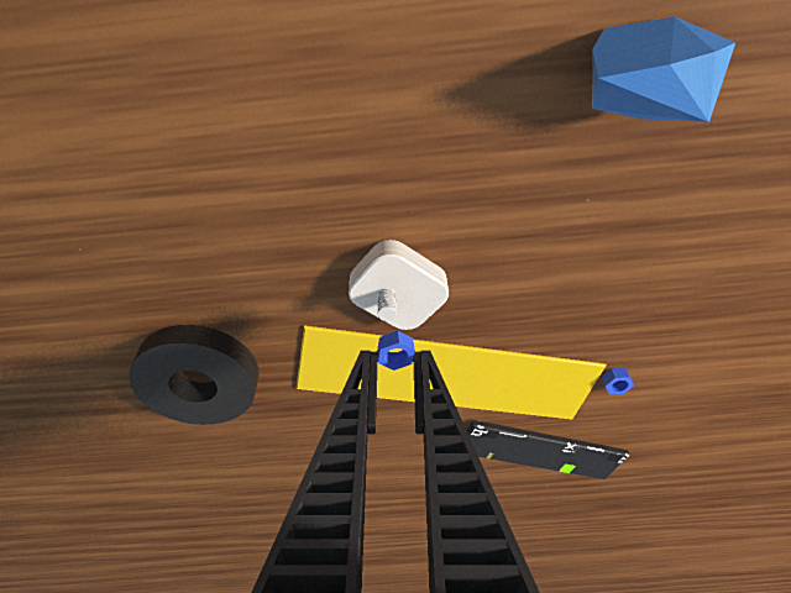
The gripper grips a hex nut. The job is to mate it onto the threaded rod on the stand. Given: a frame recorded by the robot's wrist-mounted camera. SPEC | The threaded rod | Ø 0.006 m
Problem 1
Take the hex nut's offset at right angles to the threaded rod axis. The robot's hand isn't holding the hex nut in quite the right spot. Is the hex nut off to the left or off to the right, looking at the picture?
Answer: It's off to the right.
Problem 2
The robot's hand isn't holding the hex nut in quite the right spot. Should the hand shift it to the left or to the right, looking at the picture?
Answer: It should shift it to the left.
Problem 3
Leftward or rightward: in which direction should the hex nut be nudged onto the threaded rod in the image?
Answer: Leftward
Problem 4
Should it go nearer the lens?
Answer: No
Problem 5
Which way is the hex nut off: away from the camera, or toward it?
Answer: toward
